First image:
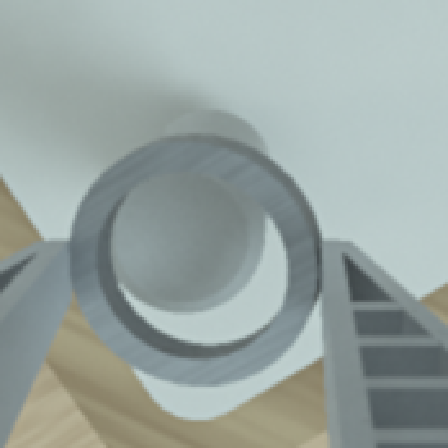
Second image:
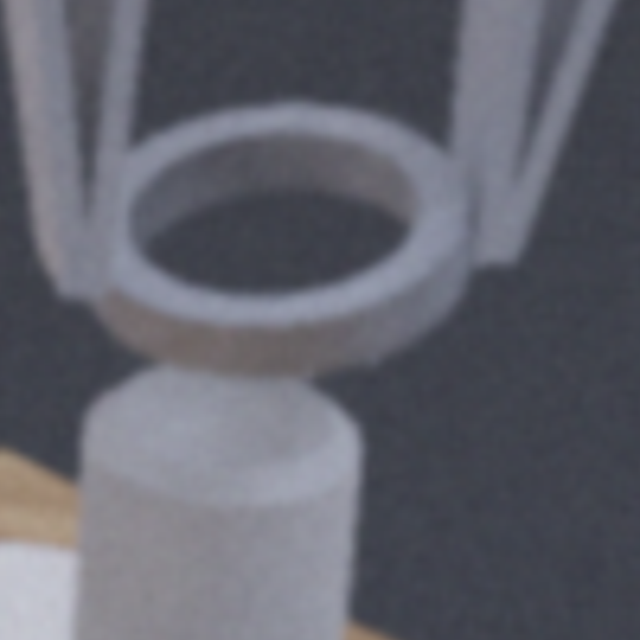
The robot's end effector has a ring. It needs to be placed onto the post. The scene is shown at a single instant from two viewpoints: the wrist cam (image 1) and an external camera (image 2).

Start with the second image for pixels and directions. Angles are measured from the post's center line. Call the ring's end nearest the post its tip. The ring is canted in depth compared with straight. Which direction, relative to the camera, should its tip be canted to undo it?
Toward the camera
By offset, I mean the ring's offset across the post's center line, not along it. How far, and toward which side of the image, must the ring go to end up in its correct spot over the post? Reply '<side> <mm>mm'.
left 3.1mm
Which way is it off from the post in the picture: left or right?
Right
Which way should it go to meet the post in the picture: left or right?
Left
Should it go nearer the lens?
Yes
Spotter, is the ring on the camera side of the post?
No
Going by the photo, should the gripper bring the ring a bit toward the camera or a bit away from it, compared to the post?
A bit toward the camera, 1.5 mm.
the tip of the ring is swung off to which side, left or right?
right
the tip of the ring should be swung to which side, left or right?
left
